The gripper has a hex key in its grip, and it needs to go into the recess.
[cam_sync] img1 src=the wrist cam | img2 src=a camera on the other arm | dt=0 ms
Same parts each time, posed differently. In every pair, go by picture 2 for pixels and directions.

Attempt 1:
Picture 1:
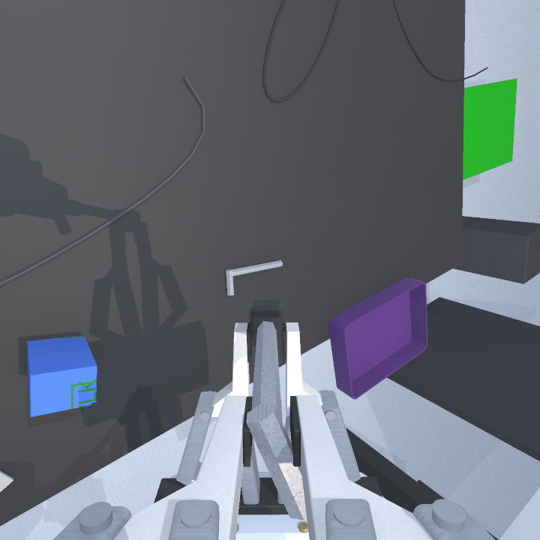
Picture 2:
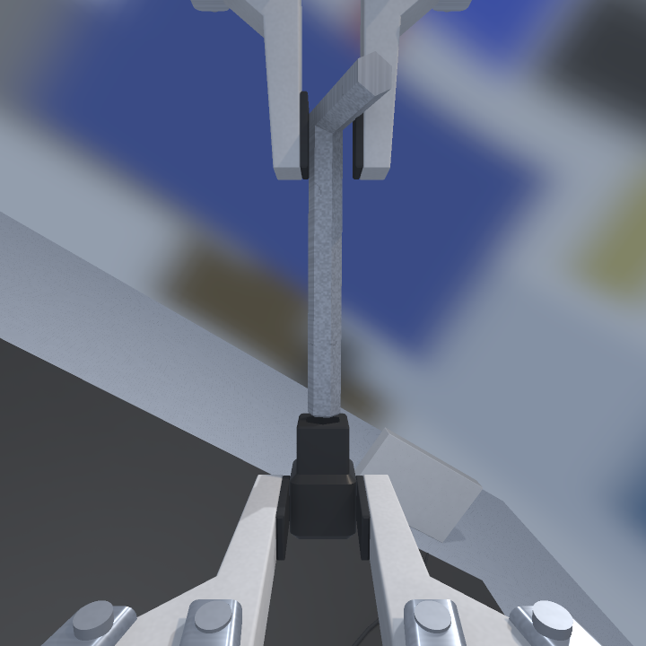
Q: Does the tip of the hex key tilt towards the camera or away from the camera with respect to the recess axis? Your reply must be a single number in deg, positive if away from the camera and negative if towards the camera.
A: 0.6
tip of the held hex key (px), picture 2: (323, 414)
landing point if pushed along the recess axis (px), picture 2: (323, 417)
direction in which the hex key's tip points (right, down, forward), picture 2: [-0.01, 1.00, 0.05]

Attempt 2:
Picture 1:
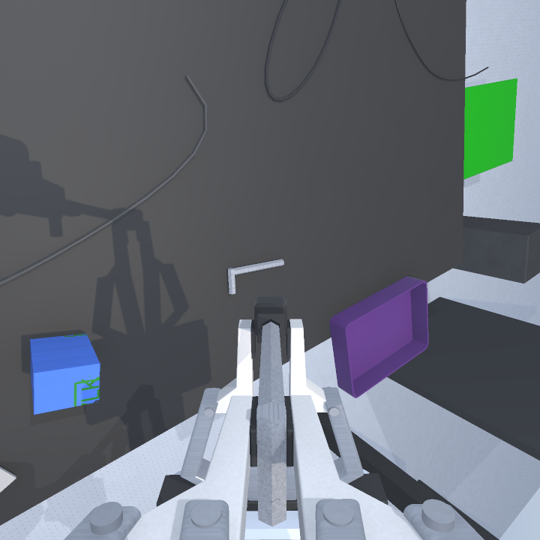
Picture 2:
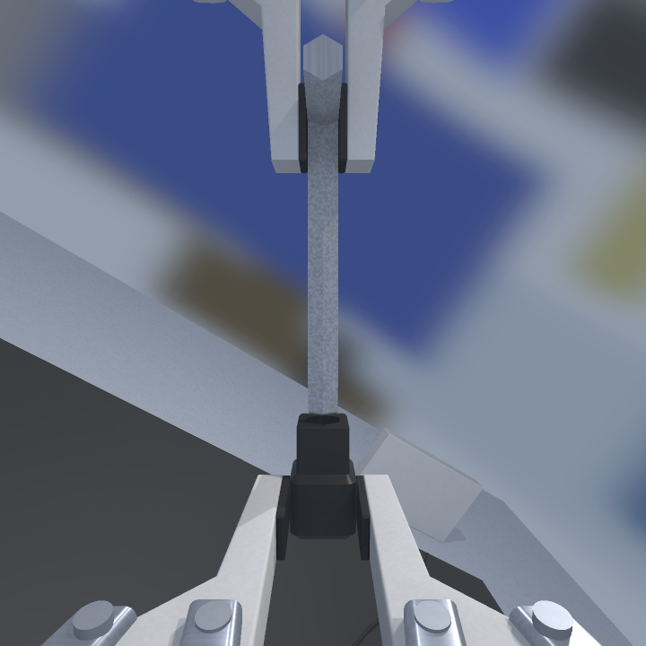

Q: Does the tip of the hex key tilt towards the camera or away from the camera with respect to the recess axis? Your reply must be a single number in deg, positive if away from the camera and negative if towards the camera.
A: 0.0
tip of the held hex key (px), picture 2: (322, 411)
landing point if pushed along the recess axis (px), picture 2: (322, 419)
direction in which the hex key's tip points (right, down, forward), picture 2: [0.00, 1.00, 0.04]

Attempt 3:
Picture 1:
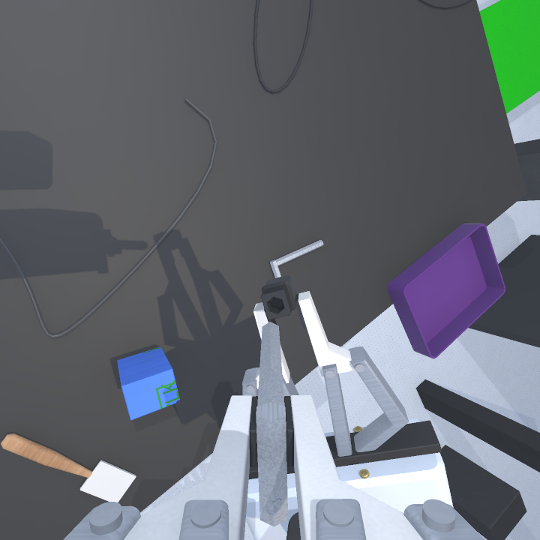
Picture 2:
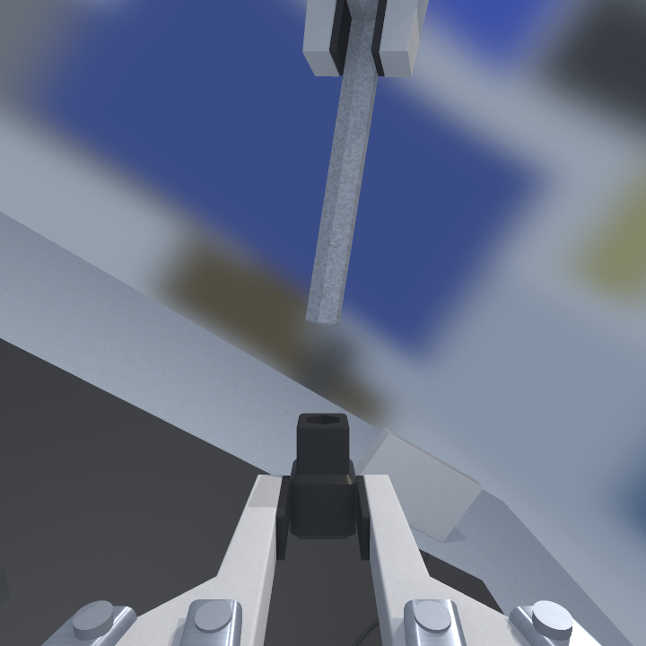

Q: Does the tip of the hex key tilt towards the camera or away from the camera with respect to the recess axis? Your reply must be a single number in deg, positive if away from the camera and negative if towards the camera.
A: 0.0
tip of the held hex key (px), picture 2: (322, 323)
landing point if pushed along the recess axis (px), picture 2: (322, 423)
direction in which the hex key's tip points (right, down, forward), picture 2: [-0.15, 0.99, 0.04]
